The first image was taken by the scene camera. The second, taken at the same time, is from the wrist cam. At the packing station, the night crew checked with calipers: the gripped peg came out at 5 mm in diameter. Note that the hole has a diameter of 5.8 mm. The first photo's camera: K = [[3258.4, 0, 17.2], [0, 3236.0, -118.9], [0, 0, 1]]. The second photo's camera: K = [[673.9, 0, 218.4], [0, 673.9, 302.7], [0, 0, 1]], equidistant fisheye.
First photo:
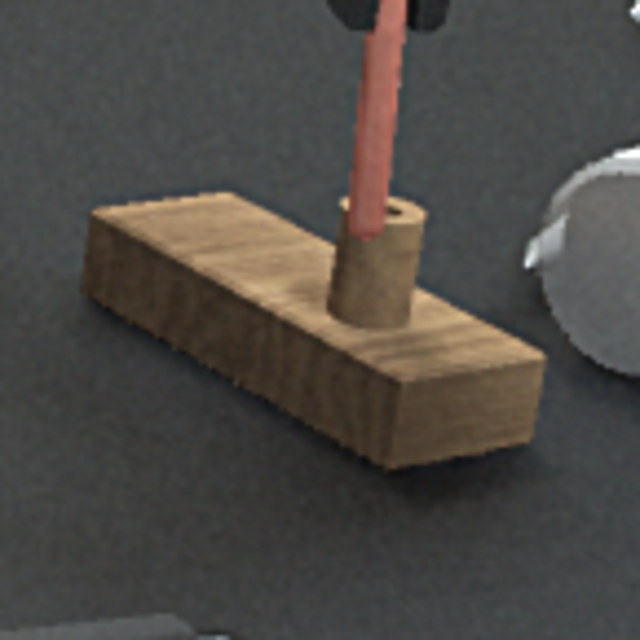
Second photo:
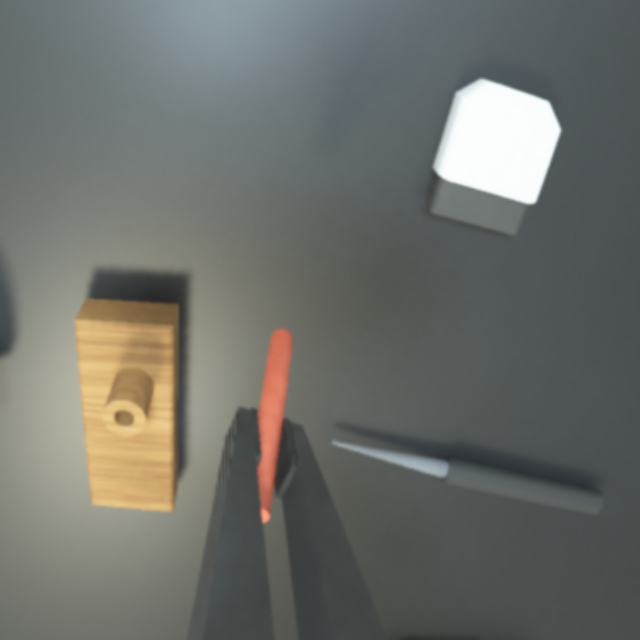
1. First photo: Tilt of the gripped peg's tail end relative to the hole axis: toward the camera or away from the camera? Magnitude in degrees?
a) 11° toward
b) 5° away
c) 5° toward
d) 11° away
d
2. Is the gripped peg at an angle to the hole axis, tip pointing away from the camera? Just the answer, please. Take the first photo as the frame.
No
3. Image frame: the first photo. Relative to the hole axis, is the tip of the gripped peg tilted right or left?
Right
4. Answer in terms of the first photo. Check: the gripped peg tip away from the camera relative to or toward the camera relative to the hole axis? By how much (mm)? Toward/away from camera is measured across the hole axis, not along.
Toward, 56 mm
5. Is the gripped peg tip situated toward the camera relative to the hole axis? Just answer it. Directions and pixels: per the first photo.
Yes
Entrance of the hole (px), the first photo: (383, 209)
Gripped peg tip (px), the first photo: (364, 239)
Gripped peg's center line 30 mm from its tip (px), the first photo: (386, 14)
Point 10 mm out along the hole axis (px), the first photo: (393, 145)
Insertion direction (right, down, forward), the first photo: [-0.12, 0.97, 0.22]
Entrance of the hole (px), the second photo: (124, 418)
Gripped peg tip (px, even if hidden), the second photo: (282, 332)
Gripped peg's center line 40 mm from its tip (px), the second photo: (263, 465)
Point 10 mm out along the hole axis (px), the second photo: (117, 440)
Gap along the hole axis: 13 mm
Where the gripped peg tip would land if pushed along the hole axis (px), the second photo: (281, 306)
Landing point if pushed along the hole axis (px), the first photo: (349, 333)
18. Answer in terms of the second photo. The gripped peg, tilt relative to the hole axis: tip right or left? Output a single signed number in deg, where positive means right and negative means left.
4
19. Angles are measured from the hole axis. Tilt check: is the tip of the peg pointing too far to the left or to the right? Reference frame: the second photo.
right
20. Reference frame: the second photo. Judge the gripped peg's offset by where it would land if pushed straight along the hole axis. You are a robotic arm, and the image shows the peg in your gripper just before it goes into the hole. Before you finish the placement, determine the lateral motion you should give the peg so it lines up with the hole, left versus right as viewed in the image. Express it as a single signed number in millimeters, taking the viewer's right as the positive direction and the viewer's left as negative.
-36 mm
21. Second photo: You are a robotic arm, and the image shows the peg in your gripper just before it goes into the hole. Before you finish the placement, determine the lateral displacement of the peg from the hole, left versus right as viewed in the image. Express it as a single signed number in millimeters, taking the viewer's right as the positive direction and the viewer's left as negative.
+36 mm
